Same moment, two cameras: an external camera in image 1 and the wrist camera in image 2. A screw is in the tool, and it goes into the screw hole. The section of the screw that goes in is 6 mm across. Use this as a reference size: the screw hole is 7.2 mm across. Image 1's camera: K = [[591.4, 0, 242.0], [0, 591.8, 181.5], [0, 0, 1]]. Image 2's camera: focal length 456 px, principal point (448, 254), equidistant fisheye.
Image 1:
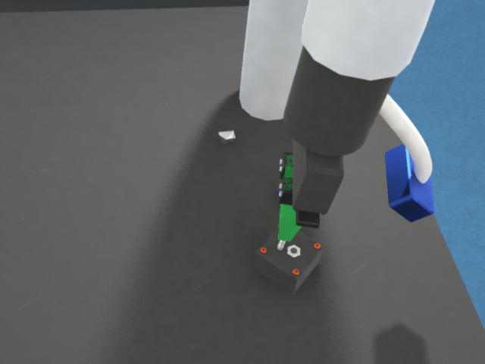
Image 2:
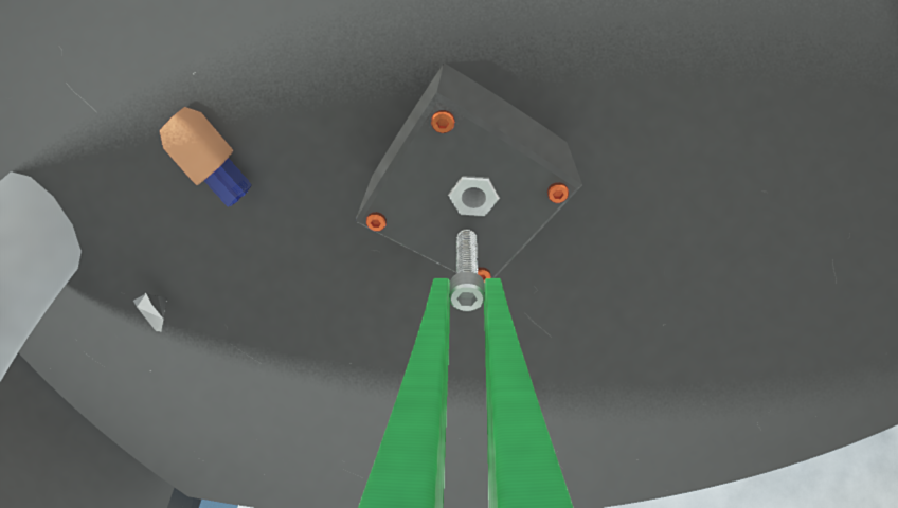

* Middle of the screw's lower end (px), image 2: (466, 237)
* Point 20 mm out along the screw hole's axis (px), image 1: (296, 239)
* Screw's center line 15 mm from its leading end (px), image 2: (466, 266)
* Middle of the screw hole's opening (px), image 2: (473, 197)
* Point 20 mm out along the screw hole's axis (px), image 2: (472, 240)
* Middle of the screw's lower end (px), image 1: (280, 247)
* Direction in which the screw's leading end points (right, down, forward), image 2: [0.03, -0.58, 0.81]
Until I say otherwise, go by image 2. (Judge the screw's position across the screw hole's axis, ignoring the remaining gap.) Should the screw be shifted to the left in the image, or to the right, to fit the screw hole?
It should be shifted to the right.
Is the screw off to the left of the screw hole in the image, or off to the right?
It's off to the left.
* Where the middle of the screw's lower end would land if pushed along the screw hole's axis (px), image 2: (466, 236)
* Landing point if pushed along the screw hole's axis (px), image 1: (280, 247)
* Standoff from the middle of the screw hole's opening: 0.04 cm
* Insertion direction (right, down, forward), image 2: [0.06, -0.64, 0.77]
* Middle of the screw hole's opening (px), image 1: (293, 250)
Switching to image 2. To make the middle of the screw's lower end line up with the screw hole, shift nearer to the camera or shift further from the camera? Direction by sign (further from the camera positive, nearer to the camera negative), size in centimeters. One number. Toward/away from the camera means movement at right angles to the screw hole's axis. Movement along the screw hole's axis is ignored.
-1.42
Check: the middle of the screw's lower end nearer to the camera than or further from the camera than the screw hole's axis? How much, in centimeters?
Further, 1.42 cm
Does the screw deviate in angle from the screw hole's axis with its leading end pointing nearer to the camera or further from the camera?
Further
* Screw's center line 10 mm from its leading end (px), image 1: (282, 242)
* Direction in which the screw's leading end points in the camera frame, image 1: [-0.15, 0.60, 0.78]
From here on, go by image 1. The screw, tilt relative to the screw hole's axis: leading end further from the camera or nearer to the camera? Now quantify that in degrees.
Further, 1°
